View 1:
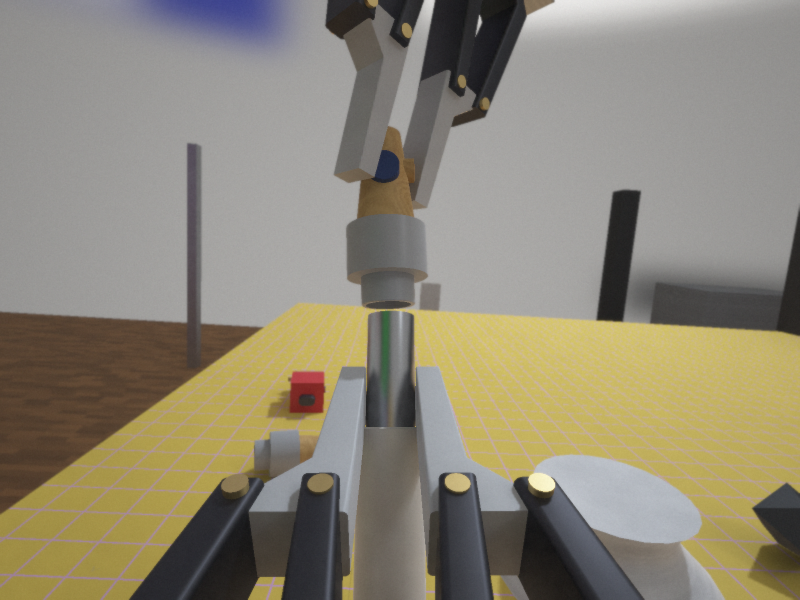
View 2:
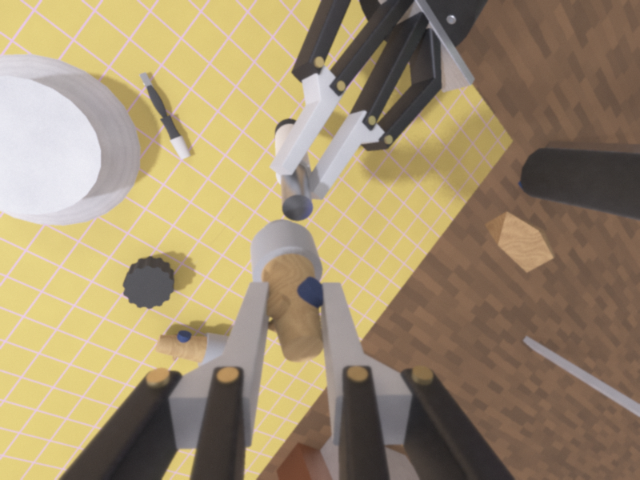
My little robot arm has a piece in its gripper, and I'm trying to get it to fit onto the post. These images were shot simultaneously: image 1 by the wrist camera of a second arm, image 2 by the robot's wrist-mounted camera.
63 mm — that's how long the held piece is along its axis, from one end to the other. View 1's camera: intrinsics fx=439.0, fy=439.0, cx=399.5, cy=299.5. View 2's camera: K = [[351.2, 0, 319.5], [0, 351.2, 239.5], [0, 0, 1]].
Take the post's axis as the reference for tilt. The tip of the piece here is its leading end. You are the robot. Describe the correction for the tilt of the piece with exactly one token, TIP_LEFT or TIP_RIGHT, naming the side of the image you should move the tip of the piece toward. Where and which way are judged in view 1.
TIP_LEFT

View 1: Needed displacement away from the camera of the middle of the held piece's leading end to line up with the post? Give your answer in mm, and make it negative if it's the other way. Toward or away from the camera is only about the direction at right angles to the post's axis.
-13.0

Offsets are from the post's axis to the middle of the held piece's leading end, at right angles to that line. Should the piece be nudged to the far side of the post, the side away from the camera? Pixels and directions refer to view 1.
No

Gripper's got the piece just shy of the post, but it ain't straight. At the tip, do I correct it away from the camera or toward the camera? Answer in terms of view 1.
Toward

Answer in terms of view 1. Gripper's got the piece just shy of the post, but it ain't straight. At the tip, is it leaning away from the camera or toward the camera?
Away
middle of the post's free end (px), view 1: (391, 316)
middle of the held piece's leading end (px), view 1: (388, 305)
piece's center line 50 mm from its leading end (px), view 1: (383, 168)
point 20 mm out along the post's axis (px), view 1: (391, 255)
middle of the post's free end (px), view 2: (297, 208)
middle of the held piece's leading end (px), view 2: (280, 236)
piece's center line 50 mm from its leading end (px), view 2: (297, 318)
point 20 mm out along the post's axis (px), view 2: (300, 234)
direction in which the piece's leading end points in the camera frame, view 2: [-0.20, -0.57, 0.79]
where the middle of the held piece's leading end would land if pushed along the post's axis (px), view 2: (280, 226)
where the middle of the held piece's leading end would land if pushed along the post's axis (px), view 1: (388, 325)
